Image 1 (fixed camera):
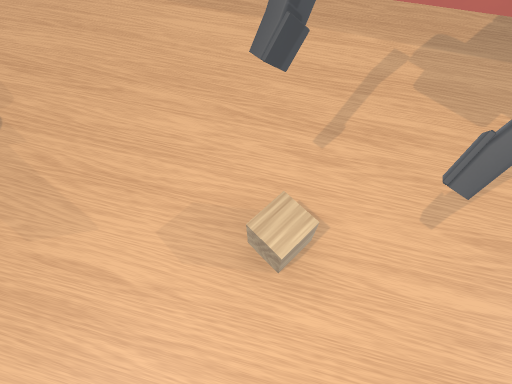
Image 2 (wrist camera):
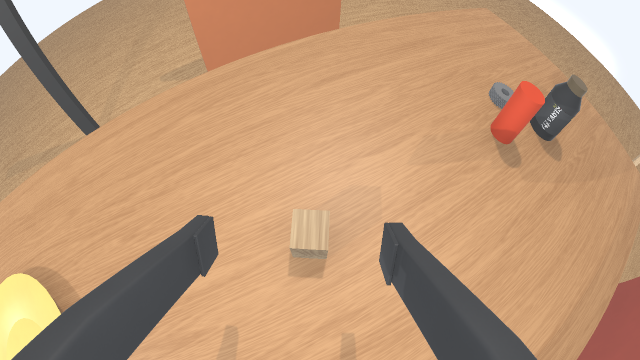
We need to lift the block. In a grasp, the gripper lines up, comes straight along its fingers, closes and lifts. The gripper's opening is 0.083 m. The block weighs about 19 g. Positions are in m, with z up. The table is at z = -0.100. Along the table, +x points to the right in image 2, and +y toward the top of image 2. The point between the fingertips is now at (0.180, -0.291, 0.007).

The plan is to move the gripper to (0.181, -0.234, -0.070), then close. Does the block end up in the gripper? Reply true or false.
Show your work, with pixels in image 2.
Open fingertips: (256, 195) and (356, 198)
Their height above the table: 0.030 m
Way in: clear.
The fingers overlap it by 0.017 m from their tips.
Width at the pads: 0.029 m
Once gripped, the pads press on it head-on.
Weight: about 19 g
Center of mass: (310, 235)
The pads can hold that.
Answer: true

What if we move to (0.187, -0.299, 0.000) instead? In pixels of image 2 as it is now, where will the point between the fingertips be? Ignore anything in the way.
(309, 260)

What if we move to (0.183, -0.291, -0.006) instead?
(302, 247)

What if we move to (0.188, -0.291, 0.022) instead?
(311, 231)

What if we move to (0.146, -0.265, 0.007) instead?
(234, 191)
